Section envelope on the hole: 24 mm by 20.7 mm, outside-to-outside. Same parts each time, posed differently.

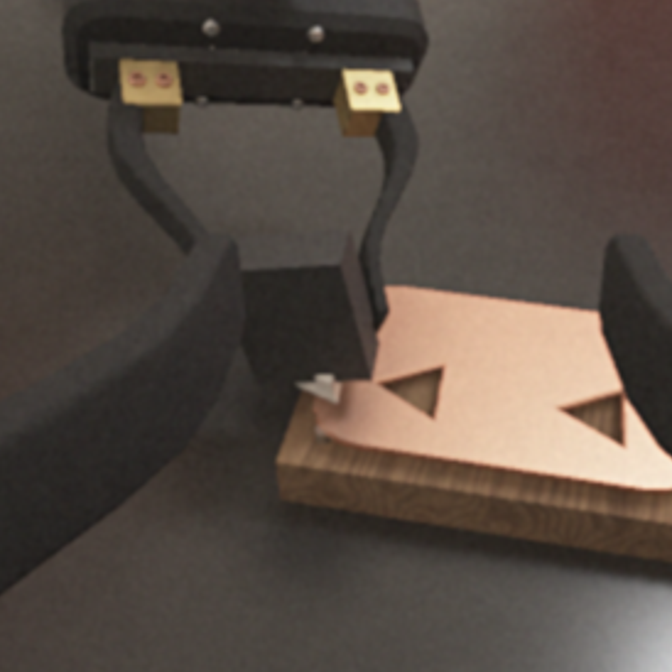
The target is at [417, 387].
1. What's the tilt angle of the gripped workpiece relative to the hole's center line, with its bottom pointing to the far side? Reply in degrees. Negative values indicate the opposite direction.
-1.4

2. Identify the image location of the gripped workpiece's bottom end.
[324, 378]

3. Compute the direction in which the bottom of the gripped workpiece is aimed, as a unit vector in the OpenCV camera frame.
[0.15, 0.74, 0.65]

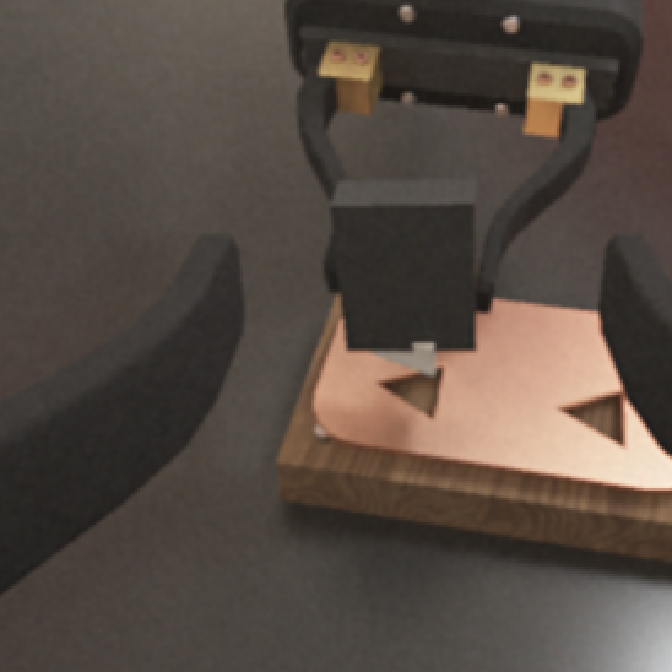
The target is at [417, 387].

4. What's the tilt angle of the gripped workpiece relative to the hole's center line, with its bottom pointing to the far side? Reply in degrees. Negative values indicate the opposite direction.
-10.3

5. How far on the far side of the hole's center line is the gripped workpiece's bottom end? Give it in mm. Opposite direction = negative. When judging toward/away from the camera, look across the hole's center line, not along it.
-9.6

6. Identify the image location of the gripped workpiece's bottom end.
[414, 354]

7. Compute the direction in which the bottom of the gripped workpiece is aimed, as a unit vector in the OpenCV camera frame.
[0.05, 0.85, 0.52]

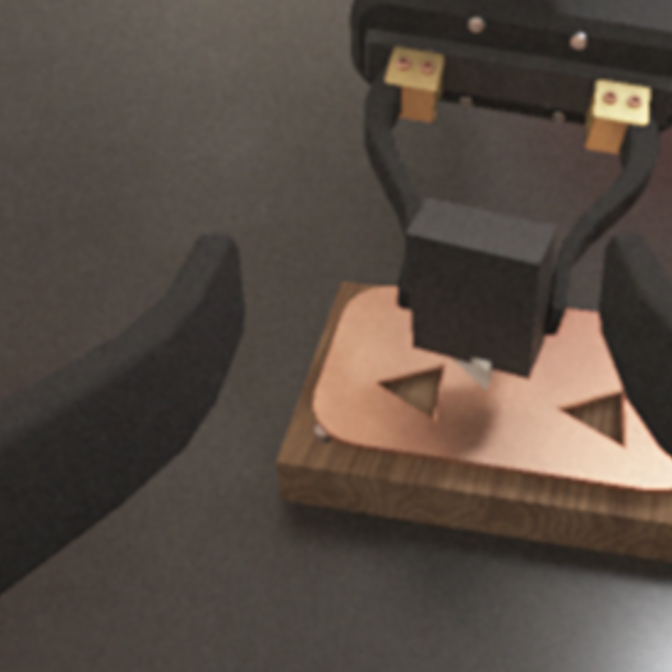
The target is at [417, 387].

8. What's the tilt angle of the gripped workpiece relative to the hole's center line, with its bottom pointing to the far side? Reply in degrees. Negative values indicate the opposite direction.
3.4

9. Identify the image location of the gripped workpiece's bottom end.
[478, 359]

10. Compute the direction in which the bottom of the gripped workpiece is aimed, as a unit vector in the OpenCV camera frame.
[0.03, 0.71, 0.71]

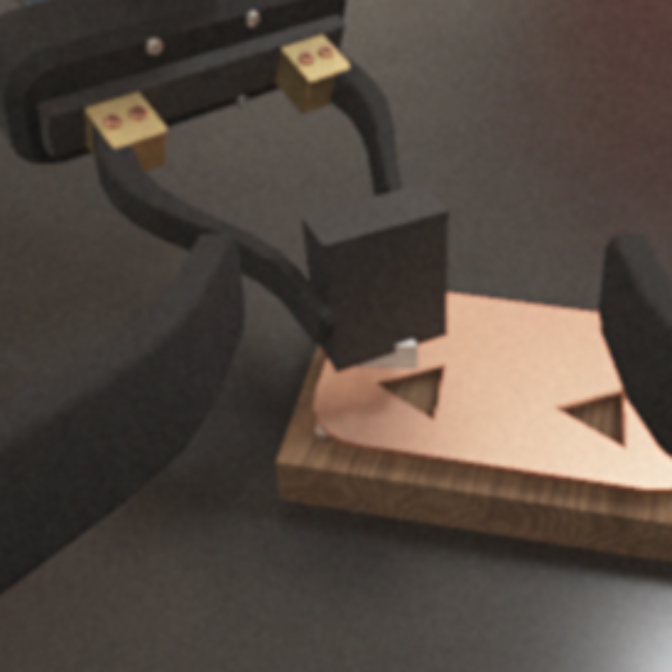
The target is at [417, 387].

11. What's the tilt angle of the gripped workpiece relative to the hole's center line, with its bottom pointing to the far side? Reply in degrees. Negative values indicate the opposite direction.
-3.0

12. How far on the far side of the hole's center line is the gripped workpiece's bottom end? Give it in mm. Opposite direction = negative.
1.6

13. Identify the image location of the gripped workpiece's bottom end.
[382, 354]

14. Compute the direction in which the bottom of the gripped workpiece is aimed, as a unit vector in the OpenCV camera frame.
[0.01, 0.78, 0.63]

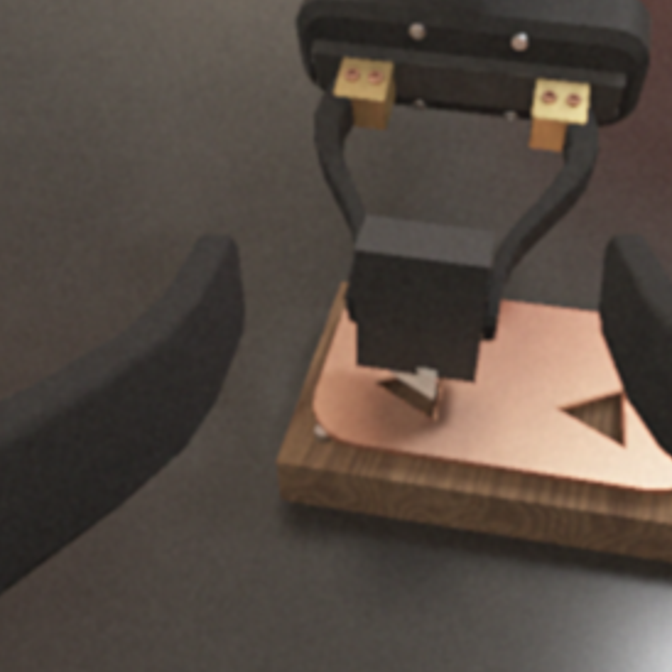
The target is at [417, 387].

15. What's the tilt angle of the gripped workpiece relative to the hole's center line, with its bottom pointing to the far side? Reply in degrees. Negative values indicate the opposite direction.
0.0

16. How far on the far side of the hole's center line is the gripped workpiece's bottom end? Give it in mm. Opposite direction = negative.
0.0

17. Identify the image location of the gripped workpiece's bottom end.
[418, 371]

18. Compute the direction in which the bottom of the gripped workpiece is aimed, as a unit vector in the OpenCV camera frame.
[-0.04, 0.74, 0.67]

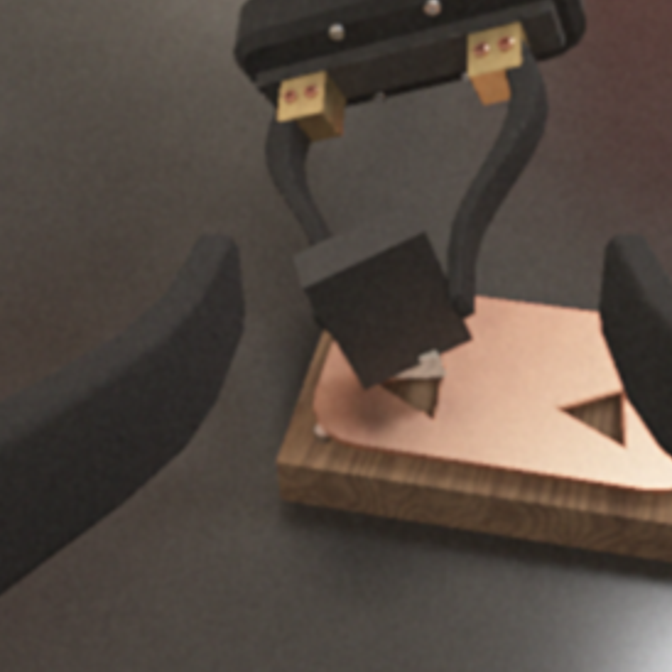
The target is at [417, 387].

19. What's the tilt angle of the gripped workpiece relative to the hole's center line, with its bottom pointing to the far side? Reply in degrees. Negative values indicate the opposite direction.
3.4

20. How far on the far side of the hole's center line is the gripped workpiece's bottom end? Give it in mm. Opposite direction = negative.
2.9

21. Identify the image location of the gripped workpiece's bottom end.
[419, 362]

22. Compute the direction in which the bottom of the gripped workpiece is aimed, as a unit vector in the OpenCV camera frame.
[0.33, 0.67, 0.66]

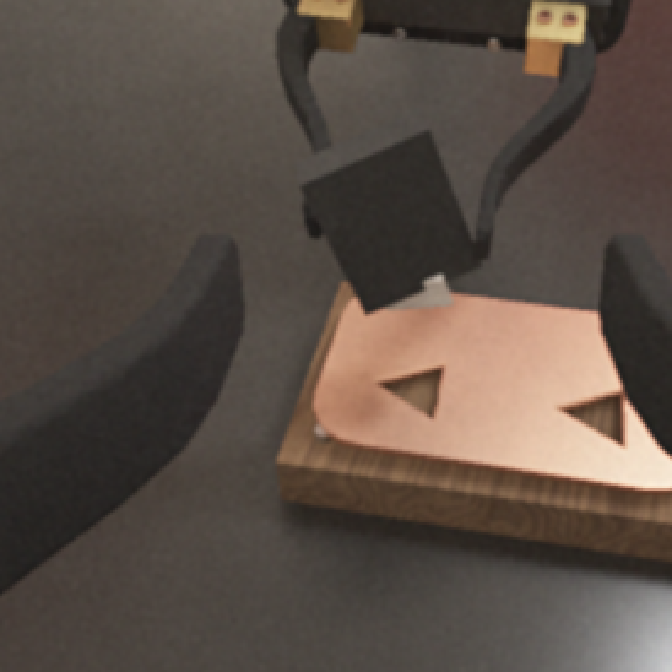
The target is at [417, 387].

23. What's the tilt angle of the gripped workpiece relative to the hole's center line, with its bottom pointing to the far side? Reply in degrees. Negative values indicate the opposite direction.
-4.6

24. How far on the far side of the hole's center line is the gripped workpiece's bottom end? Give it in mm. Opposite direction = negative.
6.5

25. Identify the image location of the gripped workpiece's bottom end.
[426, 294]

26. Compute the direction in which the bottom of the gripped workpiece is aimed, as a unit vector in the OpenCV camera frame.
[0.35, 0.75, 0.56]

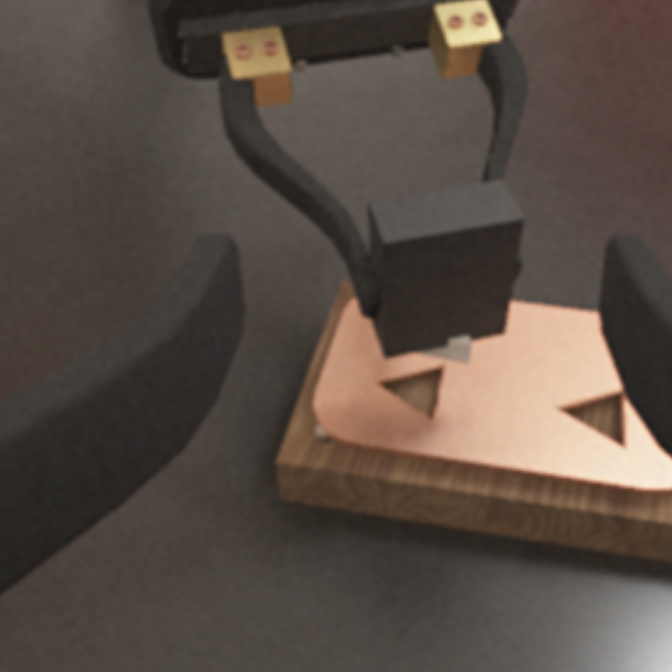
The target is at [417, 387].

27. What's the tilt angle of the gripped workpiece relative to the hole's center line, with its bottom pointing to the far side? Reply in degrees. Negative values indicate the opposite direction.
5.7

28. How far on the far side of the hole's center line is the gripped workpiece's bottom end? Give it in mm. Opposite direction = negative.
-2.7

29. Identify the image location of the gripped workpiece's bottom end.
[436, 341]

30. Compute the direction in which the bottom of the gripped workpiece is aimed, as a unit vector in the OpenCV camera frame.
[-0.03, 0.67, 0.74]
